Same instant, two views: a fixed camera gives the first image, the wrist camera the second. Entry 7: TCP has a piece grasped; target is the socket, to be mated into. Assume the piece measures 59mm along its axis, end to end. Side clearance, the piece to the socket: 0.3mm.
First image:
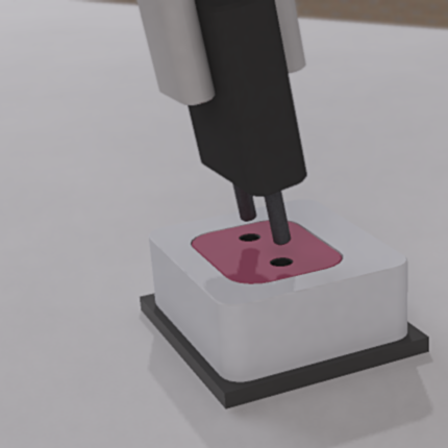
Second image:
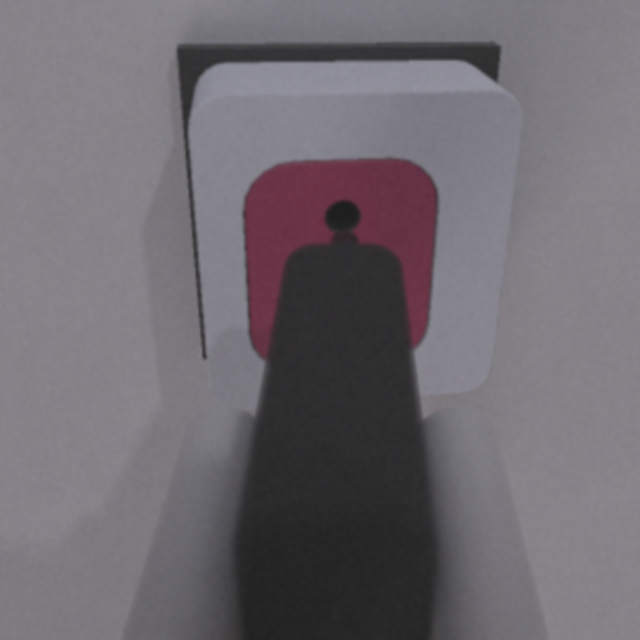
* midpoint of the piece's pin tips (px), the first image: (265, 230)
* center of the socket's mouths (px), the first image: (265, 249)
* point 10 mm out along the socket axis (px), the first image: (262, 211)
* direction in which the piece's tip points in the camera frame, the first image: [0.18, 0.87, 0.46]
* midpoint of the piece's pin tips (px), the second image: (345, 297)
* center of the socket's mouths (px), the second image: (341, 271)
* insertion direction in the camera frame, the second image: [-0.15, -0.43, 0.89]
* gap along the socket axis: 5.7 mm
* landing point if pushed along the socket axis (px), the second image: (340, 279)
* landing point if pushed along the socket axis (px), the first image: (266, 251)

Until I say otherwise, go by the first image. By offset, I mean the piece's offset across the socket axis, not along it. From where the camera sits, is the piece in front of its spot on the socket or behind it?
in front

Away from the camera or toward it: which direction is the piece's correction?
Away from the camera.

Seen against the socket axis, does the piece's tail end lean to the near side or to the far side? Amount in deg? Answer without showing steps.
near side, 3 deg

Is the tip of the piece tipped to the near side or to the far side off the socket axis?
far side

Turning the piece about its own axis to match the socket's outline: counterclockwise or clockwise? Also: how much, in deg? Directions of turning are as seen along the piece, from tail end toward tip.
clockwise, 1 deg

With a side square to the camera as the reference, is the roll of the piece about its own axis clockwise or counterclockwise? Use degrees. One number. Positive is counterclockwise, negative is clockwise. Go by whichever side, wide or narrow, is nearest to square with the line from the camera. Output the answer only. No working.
21

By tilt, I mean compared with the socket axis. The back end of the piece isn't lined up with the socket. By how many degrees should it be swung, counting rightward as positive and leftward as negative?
+8°

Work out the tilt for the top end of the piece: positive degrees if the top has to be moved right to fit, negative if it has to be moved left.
+8°

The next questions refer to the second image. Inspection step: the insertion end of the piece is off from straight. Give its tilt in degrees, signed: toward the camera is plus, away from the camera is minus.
-2°

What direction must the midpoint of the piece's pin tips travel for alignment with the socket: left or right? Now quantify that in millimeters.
right, 0.6 mm

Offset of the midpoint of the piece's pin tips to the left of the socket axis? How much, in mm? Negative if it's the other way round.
0.6
